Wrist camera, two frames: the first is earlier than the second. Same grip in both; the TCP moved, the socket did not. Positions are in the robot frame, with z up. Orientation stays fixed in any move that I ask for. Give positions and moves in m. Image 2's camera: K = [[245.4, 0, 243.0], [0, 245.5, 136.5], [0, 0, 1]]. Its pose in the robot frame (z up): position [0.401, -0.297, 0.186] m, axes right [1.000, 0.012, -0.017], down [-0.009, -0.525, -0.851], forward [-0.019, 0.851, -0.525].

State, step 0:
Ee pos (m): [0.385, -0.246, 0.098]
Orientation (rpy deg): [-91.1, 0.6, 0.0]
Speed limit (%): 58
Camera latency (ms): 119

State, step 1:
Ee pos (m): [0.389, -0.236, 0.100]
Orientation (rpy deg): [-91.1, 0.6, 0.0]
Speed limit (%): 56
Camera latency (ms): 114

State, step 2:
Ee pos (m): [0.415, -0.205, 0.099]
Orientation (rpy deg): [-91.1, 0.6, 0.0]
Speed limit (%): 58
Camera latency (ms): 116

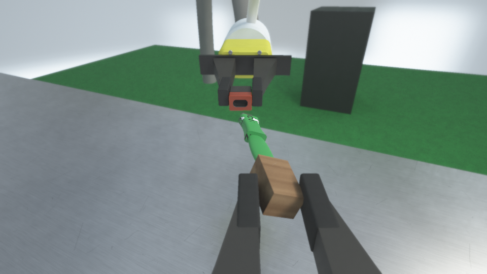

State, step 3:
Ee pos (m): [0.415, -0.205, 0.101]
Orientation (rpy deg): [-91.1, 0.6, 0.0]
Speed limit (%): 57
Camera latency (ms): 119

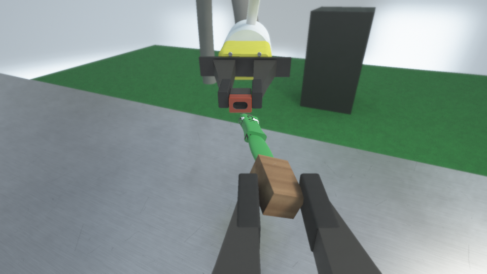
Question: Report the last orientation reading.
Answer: [-91.1, 0.6, 0.0]
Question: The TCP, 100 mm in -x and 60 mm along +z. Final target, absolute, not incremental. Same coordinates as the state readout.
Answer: [0.315, -0.205, 0.161]
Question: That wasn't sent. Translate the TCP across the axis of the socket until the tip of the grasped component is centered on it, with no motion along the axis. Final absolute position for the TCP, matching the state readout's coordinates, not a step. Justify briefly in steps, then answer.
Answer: Now at [0.415, -0.205, 0.101]
Move by [-0.005, 0.000, 0.000]
x: 0.415 - 0.005 = 0.410
y: -0.205 + 0.000 = -0.205
z: 0.101 + 0.000 = 0.101
So: [0.410, -0.205, 0.101]
